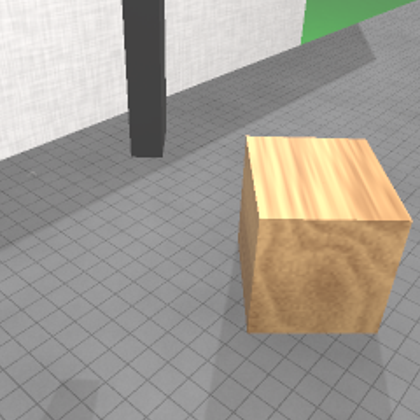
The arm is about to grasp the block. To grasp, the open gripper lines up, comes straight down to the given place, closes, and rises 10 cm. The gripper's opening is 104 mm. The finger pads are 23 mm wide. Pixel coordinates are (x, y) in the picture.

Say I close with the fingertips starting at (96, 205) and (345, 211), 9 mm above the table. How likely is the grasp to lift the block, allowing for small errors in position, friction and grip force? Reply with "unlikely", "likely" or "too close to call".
unlikely
